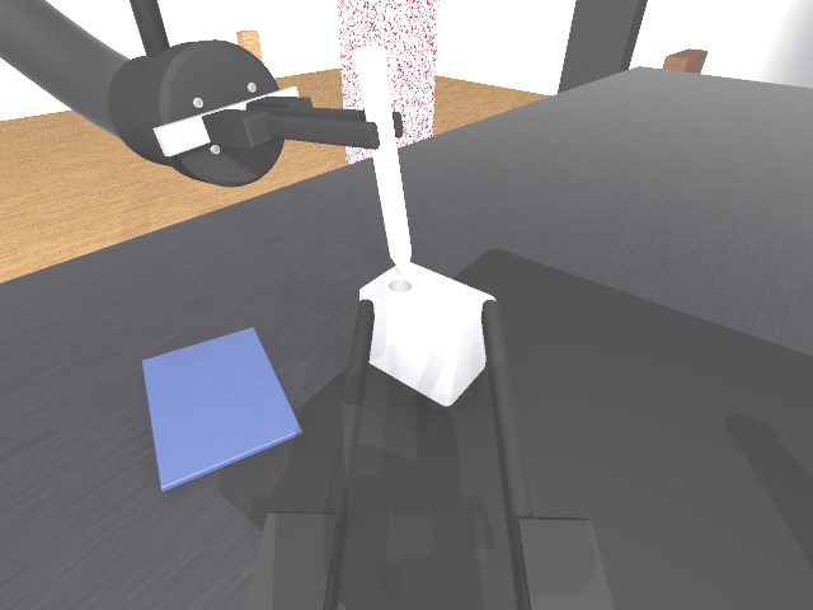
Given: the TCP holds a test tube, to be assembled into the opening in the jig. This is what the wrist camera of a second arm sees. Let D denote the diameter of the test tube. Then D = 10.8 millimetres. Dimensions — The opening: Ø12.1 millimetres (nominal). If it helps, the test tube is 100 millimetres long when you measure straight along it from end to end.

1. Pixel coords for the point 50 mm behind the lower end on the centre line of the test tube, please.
[388, 175]
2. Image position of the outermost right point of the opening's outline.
[411, 286]
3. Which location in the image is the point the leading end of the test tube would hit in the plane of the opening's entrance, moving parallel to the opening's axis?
[403, 287]
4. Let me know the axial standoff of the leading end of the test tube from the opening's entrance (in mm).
9.7 mm
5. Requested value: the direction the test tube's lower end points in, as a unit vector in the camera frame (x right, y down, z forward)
[0.13, 0.81, 0.57]
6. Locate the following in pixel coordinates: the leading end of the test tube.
[403, 271]
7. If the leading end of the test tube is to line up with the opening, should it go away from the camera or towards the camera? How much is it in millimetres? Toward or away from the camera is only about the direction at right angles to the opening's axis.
away, 1.1 mm
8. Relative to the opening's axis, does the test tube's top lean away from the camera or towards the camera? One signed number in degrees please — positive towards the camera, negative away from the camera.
-1
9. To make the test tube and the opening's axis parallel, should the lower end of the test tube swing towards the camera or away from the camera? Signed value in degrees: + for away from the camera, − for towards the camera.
+1
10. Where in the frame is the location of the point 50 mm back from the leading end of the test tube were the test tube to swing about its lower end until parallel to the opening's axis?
[405, 175]
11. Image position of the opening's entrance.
[400, 285]
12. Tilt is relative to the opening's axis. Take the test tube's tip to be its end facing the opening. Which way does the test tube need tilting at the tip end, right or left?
Left
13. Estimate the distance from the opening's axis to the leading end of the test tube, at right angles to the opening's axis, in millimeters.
2.0 mm
